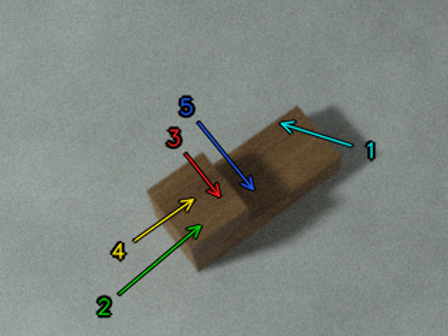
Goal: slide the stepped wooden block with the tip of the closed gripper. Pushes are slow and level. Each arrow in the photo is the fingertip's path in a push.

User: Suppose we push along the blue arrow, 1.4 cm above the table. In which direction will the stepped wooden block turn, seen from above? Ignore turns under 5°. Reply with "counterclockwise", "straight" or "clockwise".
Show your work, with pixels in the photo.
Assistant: The push goes from (198, 122) to (252, 189).
In the photo, it goes mostly down.
The center of mass is at (233, 193).
The push's line passes right of the center of mass.
Pushing down, right of the center of mass, turns it clockwise.
Answer: clockwise
